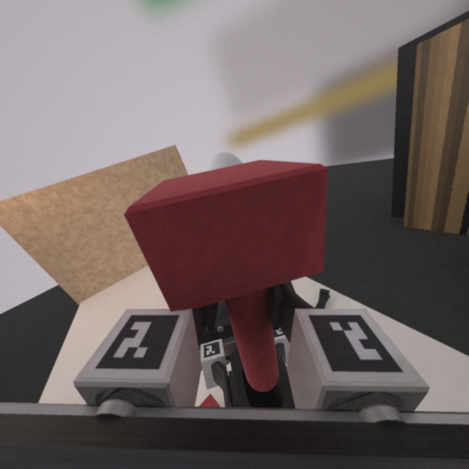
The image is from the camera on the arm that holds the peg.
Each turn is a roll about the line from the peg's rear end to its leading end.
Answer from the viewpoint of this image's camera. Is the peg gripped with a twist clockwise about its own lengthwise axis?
No
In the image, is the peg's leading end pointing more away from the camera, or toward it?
Away
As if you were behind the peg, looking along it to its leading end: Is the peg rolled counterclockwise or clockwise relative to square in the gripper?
Counterclockwise
